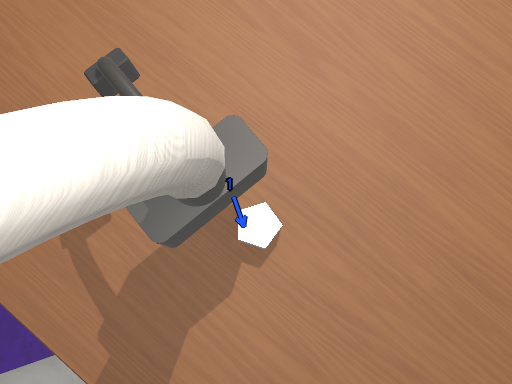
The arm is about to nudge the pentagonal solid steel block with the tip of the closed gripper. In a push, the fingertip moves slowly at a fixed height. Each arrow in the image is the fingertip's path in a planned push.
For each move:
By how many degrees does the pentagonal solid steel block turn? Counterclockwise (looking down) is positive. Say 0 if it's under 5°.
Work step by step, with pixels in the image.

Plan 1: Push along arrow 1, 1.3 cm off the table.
Center of mass: (258, 226)
Path: (234, 197) to (243, 225)
Looking along the push, its line passes 1.4 cm right of the center of mass.
Pushing on the right turns it counterclockwise.
Answer: 32
